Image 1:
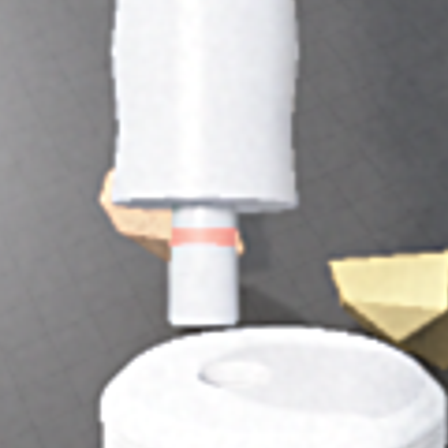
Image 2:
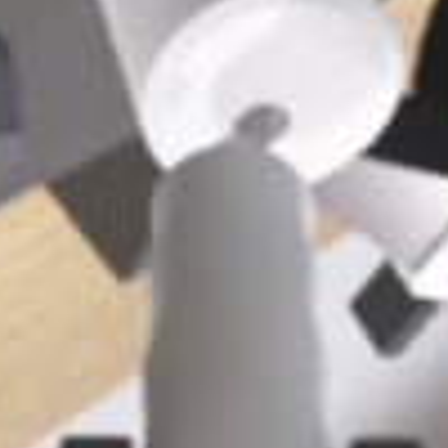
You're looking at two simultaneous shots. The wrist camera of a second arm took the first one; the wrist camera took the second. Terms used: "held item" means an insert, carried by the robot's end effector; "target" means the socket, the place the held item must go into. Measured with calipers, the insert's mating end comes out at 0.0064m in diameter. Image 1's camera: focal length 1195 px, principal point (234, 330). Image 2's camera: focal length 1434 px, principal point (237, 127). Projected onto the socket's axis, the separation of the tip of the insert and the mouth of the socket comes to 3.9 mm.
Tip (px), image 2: (231, 157)
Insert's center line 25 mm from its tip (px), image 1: (205, 63)

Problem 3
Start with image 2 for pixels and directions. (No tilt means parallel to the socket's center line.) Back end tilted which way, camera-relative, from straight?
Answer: Toward the camera.

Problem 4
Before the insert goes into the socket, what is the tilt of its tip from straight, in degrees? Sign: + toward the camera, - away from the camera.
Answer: -14°

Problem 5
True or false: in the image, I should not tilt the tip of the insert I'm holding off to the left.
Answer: False

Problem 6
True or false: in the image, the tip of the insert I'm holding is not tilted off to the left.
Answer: True
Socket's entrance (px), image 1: (234, 375)
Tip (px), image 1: (203, 324)
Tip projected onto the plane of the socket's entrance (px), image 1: (204, 362)
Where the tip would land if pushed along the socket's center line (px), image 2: (223, 135)
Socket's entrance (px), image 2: (261, 126)
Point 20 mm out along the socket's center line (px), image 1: (232, 164)

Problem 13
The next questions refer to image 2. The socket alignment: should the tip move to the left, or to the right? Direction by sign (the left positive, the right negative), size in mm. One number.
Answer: -4.6

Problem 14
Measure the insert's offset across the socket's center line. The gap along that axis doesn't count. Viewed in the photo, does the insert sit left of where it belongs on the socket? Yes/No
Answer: Yes
